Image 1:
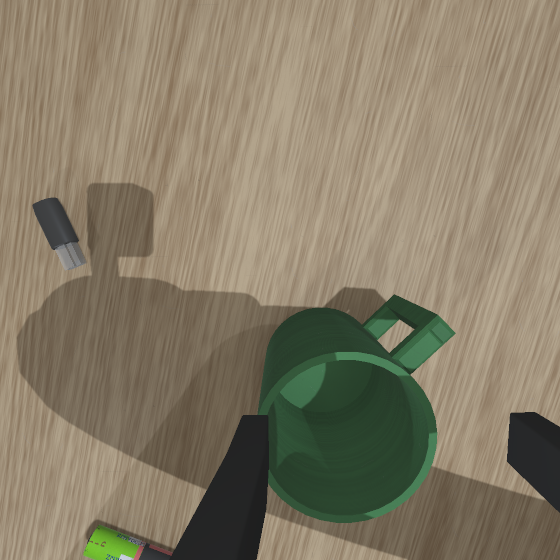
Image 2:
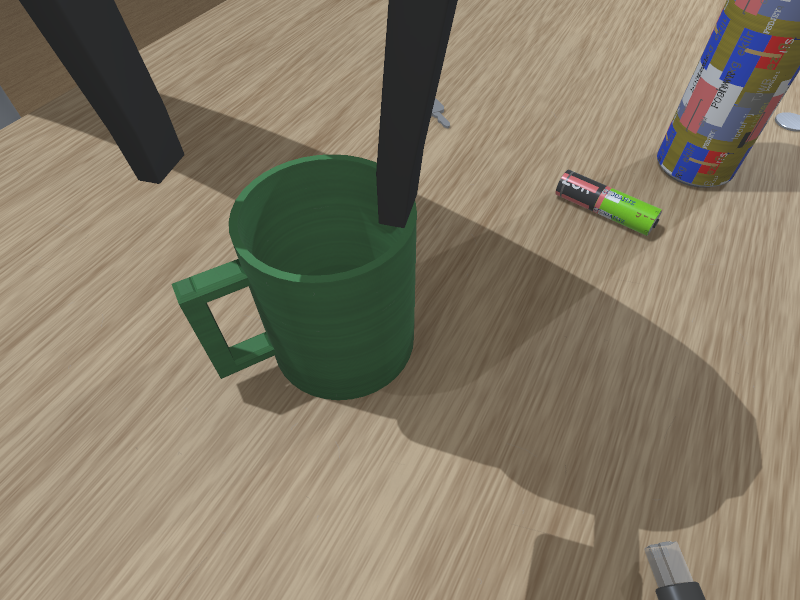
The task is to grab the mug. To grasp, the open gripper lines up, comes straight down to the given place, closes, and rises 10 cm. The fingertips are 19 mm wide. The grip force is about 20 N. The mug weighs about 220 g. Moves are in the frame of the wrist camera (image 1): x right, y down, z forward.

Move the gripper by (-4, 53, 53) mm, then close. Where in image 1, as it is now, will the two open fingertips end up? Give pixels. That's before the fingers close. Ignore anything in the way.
(264, 494) and (430, 493)

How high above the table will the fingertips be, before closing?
68 mm

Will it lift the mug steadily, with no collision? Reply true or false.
false

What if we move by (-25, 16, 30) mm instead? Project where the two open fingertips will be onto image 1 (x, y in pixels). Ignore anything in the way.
(215, 442) and (405, 440)
